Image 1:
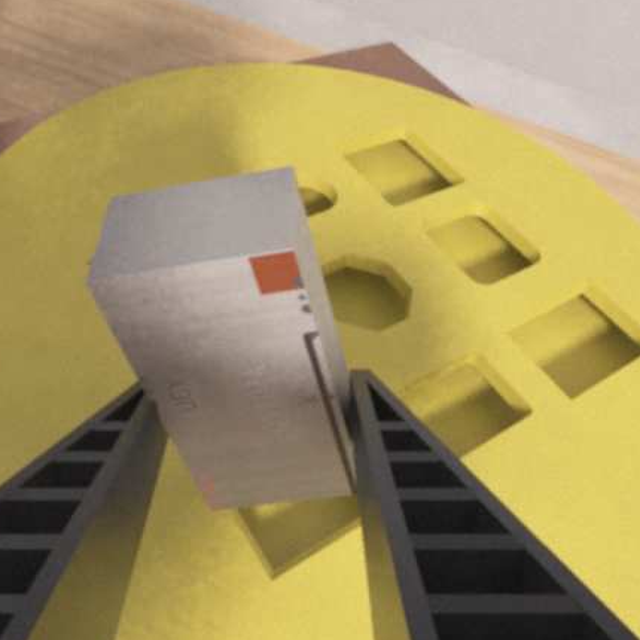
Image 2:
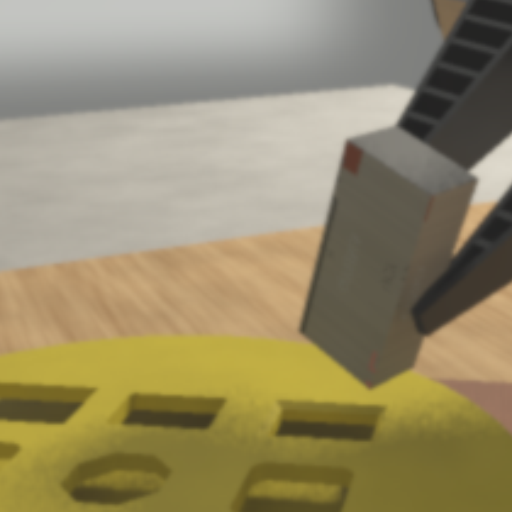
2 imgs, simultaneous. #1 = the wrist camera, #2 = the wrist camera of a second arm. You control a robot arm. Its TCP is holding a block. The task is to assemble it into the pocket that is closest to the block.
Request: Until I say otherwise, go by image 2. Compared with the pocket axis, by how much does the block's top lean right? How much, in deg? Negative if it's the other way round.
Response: 14

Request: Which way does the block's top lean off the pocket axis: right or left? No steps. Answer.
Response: Right

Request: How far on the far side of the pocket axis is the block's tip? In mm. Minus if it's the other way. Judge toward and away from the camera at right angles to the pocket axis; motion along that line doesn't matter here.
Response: -2

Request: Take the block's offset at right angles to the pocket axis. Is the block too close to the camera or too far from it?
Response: Too close

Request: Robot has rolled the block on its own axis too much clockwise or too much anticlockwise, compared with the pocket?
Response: clockwise

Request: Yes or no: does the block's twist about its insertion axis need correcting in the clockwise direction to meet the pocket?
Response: No

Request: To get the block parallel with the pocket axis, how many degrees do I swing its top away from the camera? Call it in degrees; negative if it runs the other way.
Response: 17

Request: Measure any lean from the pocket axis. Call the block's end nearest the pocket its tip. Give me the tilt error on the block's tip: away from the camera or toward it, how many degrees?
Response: Away from the camera, 17°
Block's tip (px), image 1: x=287, y=457
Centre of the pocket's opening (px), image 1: x=308, y=491
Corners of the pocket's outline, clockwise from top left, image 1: x=226, y=485, x=336, y=427, x=387, y=497, x=274, y=566
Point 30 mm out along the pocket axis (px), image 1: x=336, y=410
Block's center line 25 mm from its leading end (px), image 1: x=254, y=373
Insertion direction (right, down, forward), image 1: [-0.16, 0.74, 0.65]
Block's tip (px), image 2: x=355, y=349
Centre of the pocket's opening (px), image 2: x=323, y=419
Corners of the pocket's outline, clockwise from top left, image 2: x=281, y=402, x=379, y=408, x=369, y=438, x=265, y=431
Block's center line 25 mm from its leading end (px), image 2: x=378, y=274
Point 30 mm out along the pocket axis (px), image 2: x=320, y=317
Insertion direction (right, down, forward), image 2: [0.03, 0.94, 0.34]
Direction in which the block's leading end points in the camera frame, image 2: [-0.20, 0.78, 0.59]
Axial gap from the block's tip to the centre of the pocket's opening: 21 mm
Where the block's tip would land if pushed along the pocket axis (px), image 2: x=356, y=421
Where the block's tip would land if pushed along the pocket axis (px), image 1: x=270, y=512

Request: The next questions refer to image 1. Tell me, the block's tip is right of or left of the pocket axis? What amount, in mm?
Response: 6 mm left

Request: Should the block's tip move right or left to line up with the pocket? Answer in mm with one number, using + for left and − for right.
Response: -6
